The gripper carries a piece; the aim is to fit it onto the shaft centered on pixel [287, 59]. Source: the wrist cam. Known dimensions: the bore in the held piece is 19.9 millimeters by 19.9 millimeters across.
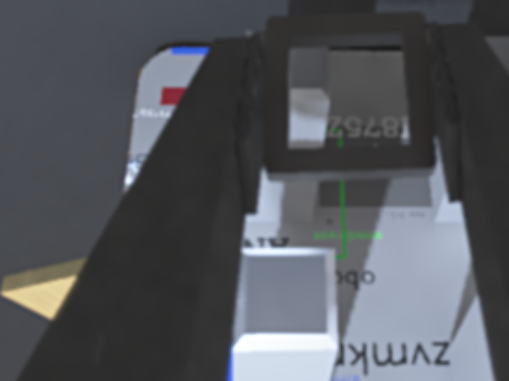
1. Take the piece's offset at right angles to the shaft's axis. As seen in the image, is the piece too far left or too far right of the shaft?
Too far right

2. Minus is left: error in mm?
12.4 mm

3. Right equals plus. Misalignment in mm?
12.4 mm

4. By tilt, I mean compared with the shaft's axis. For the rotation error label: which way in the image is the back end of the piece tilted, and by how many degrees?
Left, 5°

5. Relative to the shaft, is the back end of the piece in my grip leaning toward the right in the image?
No

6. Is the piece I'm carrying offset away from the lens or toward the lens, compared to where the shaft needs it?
It's offset toward the lens.

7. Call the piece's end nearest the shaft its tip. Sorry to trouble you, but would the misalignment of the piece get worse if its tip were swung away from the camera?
Yes

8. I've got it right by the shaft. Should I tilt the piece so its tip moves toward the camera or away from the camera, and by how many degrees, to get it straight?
Tip toward the camera, 12°

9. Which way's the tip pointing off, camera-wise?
Away from the camera.
